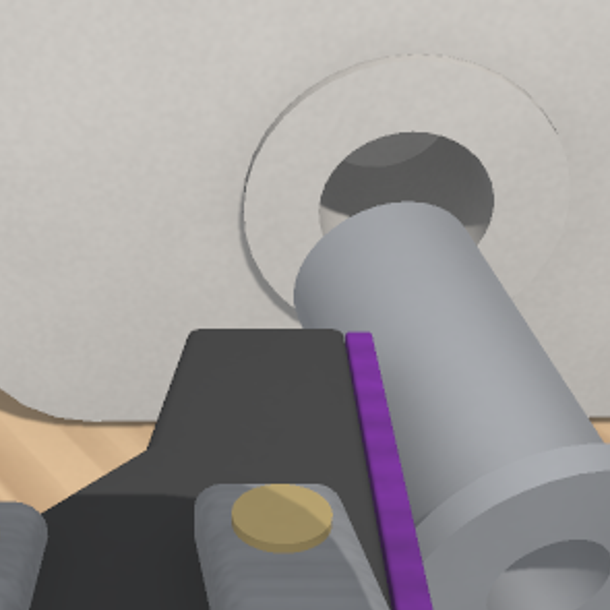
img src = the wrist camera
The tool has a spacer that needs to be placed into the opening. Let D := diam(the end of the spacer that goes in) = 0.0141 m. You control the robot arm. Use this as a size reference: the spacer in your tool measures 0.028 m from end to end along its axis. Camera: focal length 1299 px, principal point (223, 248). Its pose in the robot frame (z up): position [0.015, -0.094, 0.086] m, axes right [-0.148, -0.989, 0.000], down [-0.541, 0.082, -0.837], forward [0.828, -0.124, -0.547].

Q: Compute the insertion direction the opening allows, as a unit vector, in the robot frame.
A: [0.99, -0.14, 0.00]
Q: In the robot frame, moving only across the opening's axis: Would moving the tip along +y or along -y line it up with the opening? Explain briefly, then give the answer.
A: Move right ≈ 3.0 mm, along [-0.13, -0.96, 0.25]
Move farther from the camera ≈ 5.0 mm, along [-0.03, -0.25, -0.97]
y: 3.0 × -0.96 + 5.0 × -0.25 = -4.1 mm
So: -y
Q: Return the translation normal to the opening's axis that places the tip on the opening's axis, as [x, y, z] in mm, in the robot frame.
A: [-0.6, -4.1, -4.0]
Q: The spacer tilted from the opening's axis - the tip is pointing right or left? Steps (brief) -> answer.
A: Tip at (383, 278)
20 mm back along its center line: (491, 476)
If it were straight, that would be at (421, 461)
The difference has a component of 65.0 px right
At about 16.16 px/mm, that's 65.0 / 16.16 = 4.0 mm
Its rear end leans asin(4.0 / 20) = 12° that way, so its tip points left
So: Left
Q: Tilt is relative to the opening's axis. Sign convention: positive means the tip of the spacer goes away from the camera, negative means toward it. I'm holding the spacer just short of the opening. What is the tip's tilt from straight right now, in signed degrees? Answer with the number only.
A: -9
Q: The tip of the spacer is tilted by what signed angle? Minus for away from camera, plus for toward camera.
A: +9°
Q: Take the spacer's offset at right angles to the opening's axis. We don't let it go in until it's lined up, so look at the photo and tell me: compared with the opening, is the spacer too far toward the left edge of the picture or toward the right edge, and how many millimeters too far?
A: Toward the left edge, 3.0 mm
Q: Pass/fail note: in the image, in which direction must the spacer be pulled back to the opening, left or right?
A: Right
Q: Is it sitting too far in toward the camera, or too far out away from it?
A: Too far in toward the camera
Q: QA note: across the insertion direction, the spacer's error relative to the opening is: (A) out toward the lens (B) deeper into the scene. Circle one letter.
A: A
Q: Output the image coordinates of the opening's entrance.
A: (406, 209)
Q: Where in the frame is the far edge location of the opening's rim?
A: (421, 278)
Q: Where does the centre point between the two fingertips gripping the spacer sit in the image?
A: (506, 420)
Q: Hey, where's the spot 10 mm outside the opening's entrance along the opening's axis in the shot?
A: (422, 274)
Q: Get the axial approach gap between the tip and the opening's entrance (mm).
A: 16.5
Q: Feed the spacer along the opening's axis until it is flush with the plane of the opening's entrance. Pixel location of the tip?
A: (361, 169)
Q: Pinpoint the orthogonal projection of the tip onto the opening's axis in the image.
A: (434, 321)
